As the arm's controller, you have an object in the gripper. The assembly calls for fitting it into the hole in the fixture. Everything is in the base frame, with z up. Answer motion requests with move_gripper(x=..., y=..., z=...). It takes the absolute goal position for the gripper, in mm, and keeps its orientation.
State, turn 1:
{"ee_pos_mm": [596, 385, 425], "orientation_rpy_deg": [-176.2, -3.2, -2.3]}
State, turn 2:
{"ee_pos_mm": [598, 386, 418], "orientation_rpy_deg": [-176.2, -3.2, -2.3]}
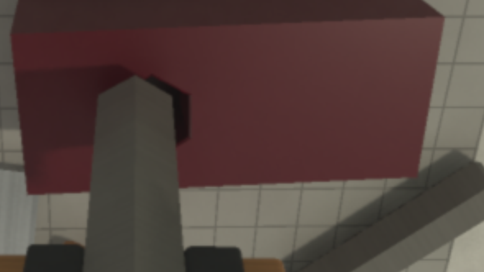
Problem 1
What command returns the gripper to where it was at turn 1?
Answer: move_gripper(x=596, y=385, z=425)
